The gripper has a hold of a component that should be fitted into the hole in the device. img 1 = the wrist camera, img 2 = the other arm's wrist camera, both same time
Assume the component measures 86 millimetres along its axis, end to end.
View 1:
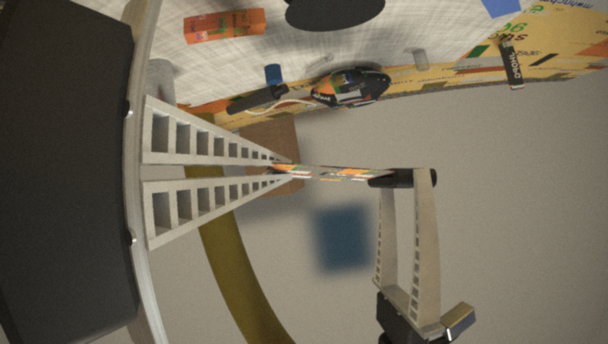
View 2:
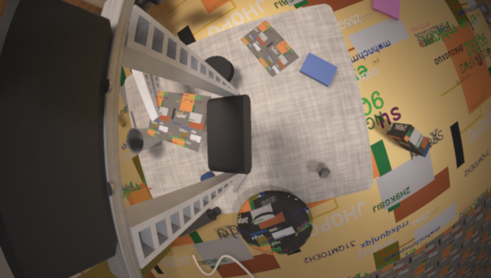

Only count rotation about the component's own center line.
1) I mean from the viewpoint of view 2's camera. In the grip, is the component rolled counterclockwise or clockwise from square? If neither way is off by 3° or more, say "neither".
clockwise
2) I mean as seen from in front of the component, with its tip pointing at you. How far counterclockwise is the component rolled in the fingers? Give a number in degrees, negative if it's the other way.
-10
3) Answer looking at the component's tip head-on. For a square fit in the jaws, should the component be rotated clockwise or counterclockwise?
counterclockwise
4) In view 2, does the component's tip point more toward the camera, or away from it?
toward
